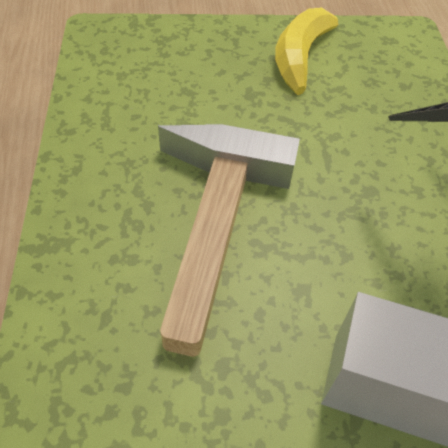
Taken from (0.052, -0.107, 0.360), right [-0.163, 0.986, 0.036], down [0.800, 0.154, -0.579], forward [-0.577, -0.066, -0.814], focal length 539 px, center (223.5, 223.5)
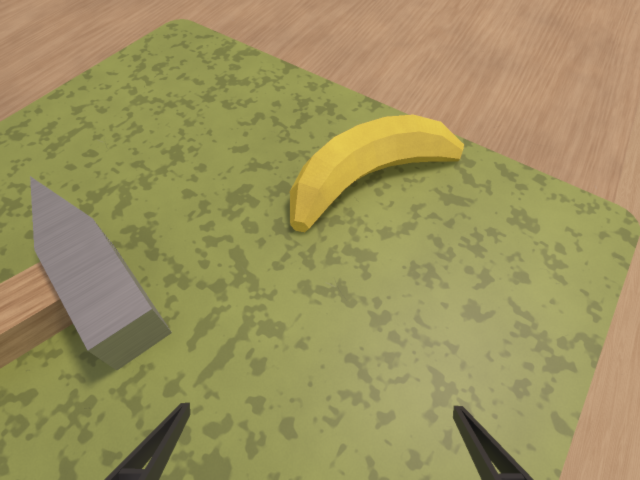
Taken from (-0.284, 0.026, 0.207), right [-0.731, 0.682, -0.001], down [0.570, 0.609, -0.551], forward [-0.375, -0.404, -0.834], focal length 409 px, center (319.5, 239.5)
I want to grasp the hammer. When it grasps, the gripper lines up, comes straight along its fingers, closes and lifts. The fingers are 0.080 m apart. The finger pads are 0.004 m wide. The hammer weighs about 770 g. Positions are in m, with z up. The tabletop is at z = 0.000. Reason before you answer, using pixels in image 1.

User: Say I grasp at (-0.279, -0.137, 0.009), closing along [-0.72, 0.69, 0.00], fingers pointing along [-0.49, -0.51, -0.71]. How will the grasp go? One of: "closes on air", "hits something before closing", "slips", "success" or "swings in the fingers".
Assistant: Open fingertips: (200, 168) and (271, 130)
Their height above the table: 0.009 m
Way in: a finger hits the hammer at (211, 169).
Answer: hits something before closing
